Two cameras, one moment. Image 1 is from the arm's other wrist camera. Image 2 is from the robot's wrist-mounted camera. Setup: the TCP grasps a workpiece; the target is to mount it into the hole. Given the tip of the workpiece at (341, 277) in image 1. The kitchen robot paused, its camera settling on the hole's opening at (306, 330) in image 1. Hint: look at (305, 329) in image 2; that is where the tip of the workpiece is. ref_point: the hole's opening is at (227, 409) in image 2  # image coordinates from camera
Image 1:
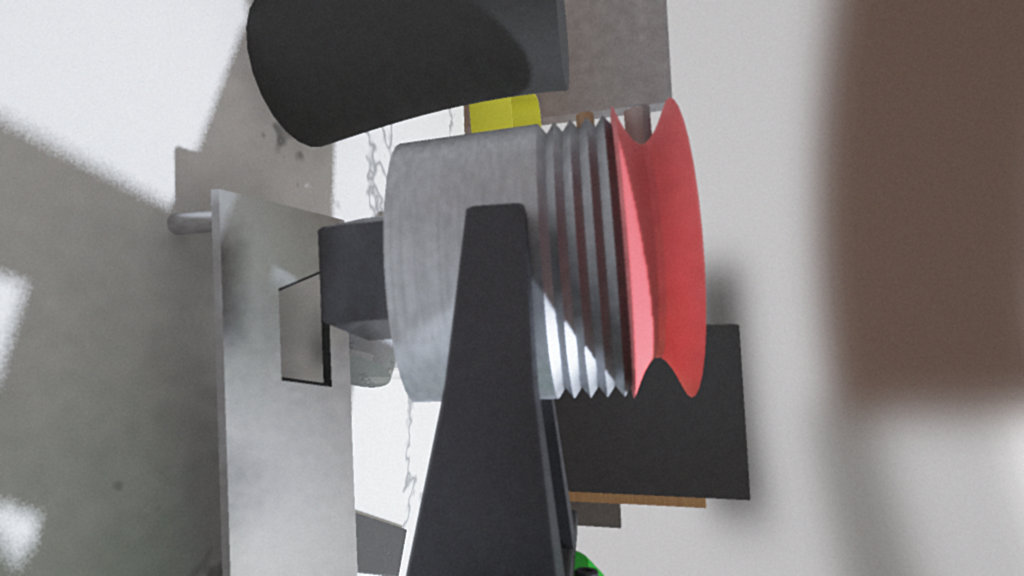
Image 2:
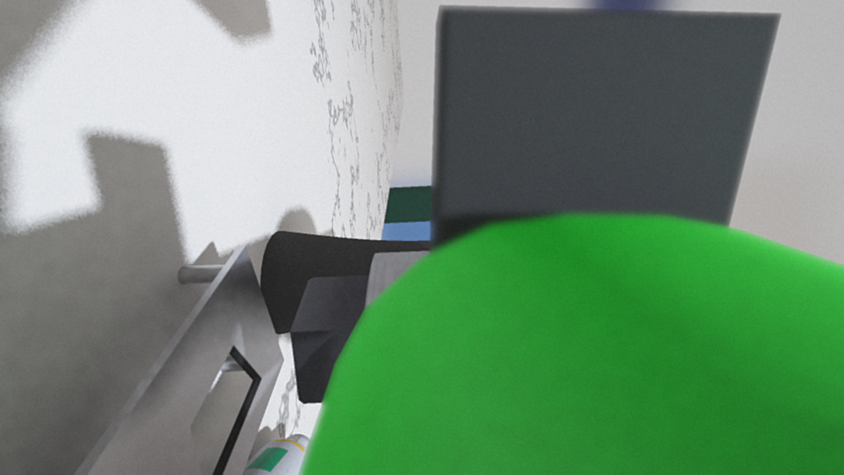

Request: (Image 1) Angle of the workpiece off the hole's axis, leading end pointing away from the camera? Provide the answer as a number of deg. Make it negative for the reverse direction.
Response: -1

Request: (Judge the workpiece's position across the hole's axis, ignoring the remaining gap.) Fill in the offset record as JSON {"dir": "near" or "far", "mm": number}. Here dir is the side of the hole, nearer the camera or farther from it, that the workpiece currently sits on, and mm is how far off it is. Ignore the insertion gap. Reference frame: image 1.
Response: {"dir": "near", "mm": 13}

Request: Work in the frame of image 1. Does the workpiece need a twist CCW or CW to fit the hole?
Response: It needs a 2° twist CCW.

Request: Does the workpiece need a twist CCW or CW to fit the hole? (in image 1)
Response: It needs a 2° twist CCW.

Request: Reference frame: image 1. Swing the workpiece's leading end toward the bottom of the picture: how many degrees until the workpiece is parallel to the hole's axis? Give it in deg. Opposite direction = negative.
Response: -2
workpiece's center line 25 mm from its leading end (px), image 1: (444, 268)
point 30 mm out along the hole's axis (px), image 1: (411, 327)
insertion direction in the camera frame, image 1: [-0.97, 0.05, 0.22]
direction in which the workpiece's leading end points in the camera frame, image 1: [-0.98, 0.08, 0.19]
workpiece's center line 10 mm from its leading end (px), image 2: (344, 327)
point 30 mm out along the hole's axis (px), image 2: (348, 404)
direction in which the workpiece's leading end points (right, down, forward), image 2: [-1.00, 0.04, -0.02]
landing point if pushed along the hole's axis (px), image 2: (233, 332)
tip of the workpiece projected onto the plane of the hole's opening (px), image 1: (270, 281)
